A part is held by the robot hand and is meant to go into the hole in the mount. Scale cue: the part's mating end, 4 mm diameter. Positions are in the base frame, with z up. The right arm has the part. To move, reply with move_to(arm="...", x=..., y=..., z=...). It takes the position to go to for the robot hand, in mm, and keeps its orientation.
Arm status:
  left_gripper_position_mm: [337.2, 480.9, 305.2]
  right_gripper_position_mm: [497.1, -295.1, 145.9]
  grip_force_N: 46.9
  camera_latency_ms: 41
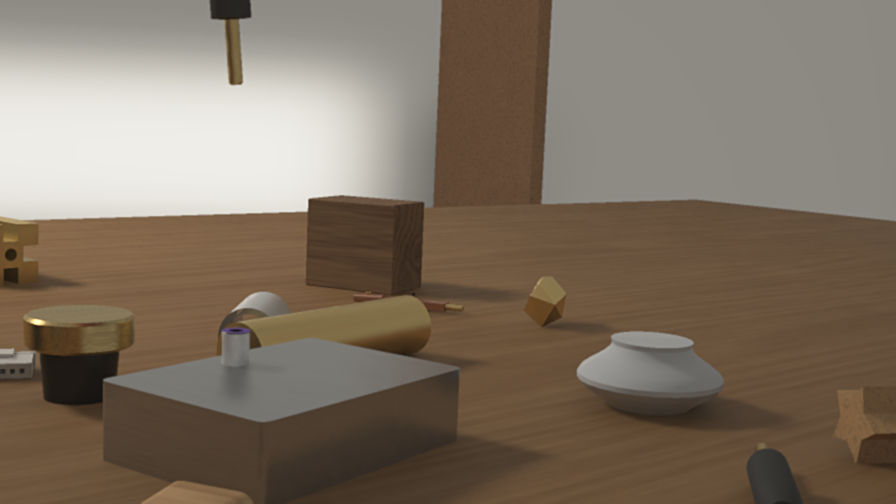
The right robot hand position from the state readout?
[497.1, -295.1, 145.9]

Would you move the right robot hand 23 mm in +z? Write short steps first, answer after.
Now at [497.1, -295.1, 145.9]
Move by [0.0, 0.0, 23.0]
x: 497.1 + 0.0 = 497.1
y: -295.1 + 0.0 = -295.1
z: 145.9 + 23.0 = 168.9
So: move_to(arm="right", x=497.1, y=-295.1, z=168.9)
